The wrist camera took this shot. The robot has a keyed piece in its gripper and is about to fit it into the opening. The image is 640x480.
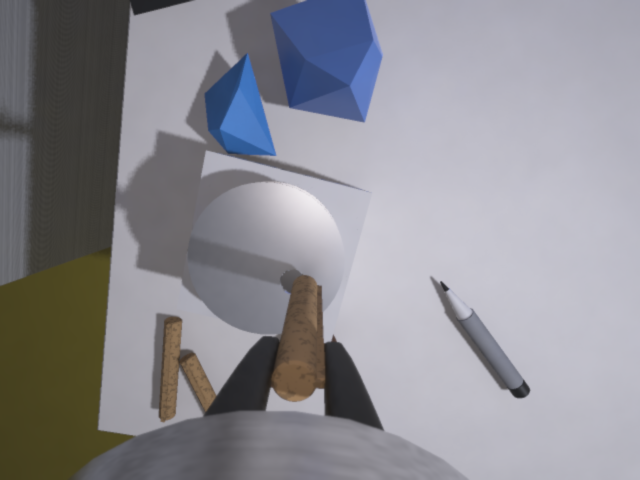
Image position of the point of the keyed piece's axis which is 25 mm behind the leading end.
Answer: (303,301)
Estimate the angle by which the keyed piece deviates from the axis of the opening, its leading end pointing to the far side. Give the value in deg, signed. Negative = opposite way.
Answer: 0
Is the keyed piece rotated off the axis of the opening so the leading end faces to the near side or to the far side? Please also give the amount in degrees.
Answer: 0 degrees
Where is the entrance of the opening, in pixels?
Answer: (292,282)
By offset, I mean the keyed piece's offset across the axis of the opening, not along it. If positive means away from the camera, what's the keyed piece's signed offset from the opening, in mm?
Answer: -3 mm
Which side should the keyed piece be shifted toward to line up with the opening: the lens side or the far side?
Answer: the far side
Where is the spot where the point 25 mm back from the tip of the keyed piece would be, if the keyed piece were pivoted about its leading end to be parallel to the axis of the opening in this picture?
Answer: (303,301)
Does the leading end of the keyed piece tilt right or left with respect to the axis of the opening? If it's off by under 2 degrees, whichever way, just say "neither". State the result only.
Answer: neither
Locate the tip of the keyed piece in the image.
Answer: (304,286)
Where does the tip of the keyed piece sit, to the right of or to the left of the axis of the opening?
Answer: Right
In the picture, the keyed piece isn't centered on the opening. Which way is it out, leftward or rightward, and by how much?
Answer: Rightward, 8 mm
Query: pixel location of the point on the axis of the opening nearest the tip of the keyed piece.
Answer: (291,288)
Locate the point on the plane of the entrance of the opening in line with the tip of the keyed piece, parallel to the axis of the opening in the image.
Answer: (305,280)
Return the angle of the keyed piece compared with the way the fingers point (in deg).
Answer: 0
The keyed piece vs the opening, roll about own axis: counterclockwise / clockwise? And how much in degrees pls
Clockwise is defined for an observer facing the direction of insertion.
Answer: 9 degrees counterclockwise
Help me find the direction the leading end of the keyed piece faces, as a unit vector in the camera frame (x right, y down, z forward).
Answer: [-0.01, -0.19, 0.98]
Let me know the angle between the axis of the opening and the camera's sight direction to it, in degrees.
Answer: 18
